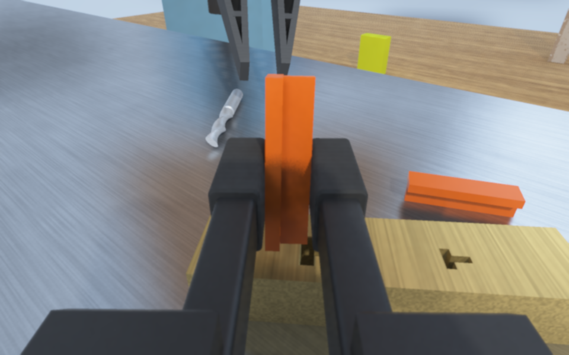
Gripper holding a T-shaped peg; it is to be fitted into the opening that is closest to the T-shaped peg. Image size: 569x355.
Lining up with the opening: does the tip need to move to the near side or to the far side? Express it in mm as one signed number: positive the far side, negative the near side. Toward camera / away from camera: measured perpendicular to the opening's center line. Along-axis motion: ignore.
4

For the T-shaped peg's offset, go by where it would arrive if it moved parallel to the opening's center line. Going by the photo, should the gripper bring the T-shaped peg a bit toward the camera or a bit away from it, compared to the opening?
A bit away from the camera, 4 mm.

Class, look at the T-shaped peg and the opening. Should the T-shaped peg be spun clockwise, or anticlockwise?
clockwise

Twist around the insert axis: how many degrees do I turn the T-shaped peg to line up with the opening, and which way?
4.2°, clockwise

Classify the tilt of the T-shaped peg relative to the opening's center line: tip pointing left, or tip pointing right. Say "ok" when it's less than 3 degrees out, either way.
ok

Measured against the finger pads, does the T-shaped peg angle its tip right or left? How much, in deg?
1.1 degrees left

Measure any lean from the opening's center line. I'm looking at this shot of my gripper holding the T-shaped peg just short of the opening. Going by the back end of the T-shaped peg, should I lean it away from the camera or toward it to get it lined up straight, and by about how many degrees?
Toward the camera, 13.0°

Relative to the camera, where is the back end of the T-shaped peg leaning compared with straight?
Away from the camera
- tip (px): (286, 240)
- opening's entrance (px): (320, 250)
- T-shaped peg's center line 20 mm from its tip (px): (288, 163)
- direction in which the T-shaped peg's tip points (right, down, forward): [-0.02, 0.94, 0.35]
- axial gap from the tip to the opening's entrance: 7 mm
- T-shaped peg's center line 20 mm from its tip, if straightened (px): (286, 171)
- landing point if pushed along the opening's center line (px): (286, 260)
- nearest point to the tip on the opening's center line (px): (321, 231)
